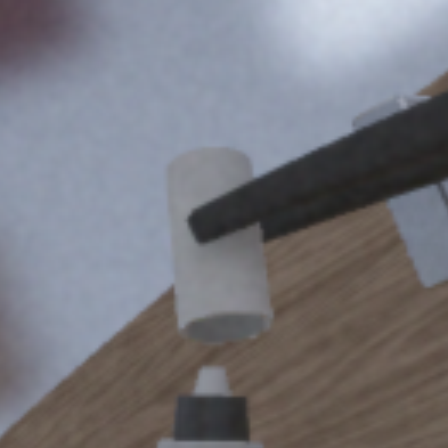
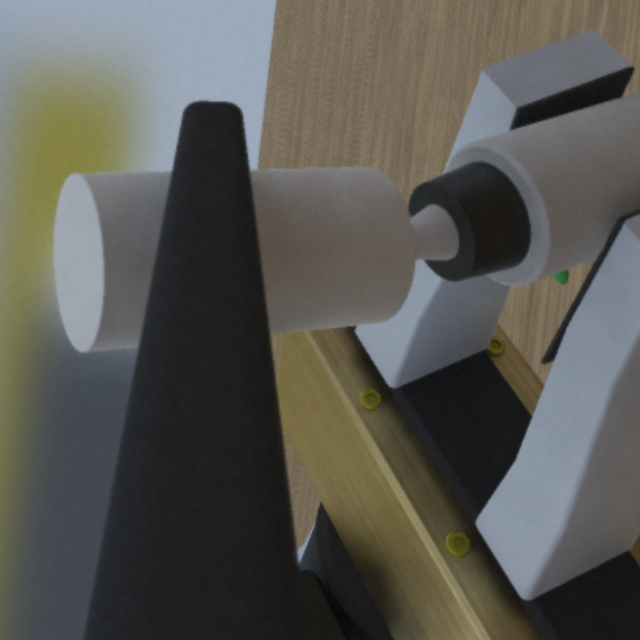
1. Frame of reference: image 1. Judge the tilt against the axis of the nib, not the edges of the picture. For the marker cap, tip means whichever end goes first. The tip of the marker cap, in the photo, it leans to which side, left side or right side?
right
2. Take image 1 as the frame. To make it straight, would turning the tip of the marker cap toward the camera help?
No
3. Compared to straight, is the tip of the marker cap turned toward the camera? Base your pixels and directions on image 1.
Yes
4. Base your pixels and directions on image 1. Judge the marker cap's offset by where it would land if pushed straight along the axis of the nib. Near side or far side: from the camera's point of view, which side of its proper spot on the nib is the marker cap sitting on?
Far side
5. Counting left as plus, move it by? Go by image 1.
2 mm
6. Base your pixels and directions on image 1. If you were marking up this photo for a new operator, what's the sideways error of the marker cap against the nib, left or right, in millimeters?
Right, 2 mm
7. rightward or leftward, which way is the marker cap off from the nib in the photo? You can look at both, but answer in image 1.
rightward
